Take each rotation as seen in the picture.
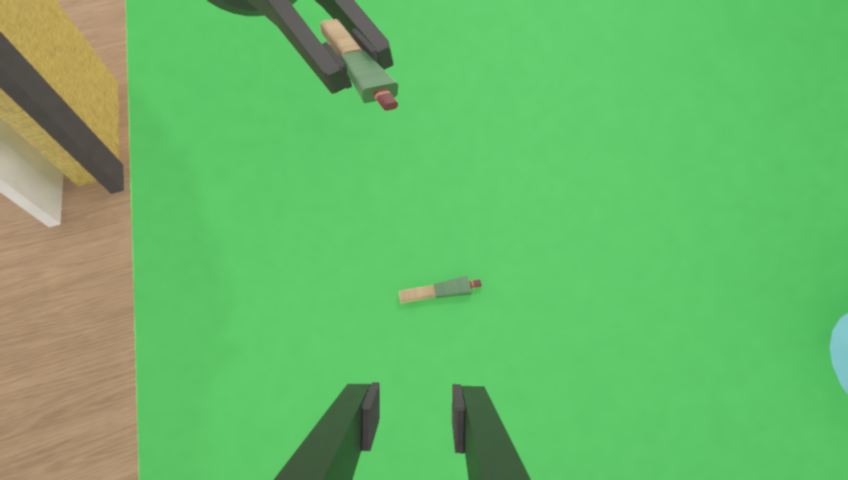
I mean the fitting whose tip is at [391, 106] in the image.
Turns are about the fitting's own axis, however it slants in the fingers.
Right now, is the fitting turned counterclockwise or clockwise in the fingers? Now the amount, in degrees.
clockwise, 15.0°

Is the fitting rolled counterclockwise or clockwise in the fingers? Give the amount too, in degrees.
clockwise, 15.0°

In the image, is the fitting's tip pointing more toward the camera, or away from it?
toward
